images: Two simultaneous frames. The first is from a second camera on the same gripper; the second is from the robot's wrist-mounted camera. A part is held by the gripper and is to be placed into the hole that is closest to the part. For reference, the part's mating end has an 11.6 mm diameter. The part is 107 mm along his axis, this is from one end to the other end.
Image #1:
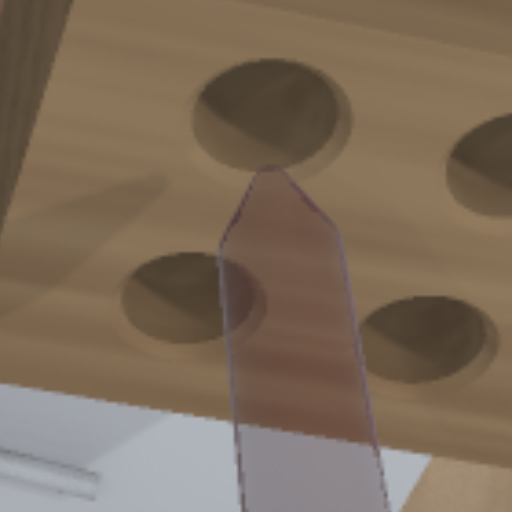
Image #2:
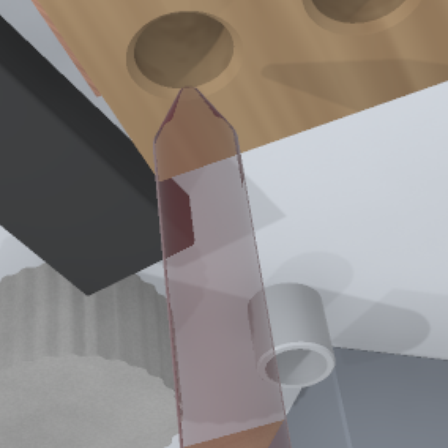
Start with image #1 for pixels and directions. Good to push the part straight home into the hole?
Yes. It's lined up and straight, so slide it straight in.

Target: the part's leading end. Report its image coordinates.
(270, 175)

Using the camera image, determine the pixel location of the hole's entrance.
(265, 126)

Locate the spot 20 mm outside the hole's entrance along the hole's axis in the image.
(284, 269)

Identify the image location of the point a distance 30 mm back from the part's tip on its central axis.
(302, 418)

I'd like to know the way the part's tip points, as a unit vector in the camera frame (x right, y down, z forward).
[0.02, -0.64, 0.76]

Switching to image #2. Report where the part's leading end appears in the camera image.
(188, 93)

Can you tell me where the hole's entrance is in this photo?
(184, 57)

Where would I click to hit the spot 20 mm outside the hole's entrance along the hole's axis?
(197, 153)

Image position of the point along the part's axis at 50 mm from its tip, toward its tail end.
(229, 400)

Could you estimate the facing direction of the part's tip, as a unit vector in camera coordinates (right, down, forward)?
[0.02, -0.64, 0.76]

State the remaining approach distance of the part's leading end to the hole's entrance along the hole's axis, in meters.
0.008 m

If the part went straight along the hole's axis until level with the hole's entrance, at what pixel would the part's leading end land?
(184, 58)

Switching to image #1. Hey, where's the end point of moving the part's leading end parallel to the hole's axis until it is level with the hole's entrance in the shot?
(263, 124)

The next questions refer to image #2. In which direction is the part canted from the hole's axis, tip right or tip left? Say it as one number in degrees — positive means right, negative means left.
0
